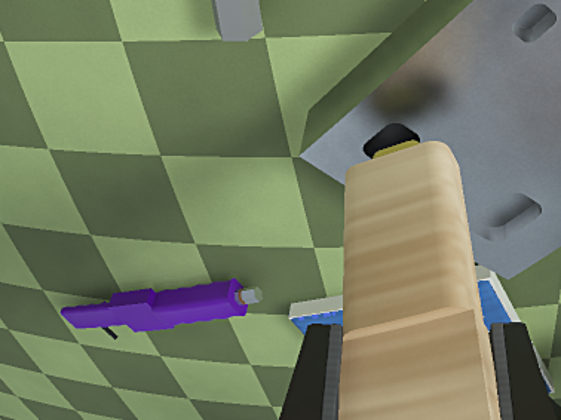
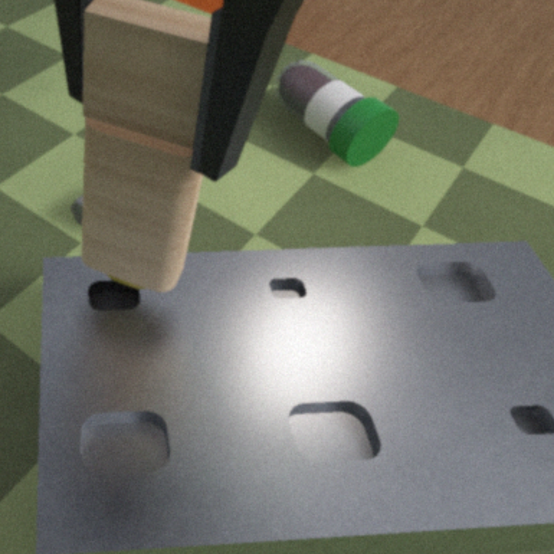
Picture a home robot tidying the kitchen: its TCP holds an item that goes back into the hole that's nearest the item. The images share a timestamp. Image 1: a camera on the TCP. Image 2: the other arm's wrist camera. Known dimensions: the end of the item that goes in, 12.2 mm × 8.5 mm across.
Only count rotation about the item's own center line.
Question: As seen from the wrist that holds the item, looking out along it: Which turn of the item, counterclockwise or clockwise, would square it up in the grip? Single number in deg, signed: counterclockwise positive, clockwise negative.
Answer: -21
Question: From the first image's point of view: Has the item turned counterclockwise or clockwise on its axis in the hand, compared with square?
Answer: counterclockwise
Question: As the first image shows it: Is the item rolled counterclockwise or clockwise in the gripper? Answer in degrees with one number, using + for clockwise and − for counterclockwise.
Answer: -21
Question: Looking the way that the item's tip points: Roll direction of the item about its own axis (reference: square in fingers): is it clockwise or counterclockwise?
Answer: counterclockwise
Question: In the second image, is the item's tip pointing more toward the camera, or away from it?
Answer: away
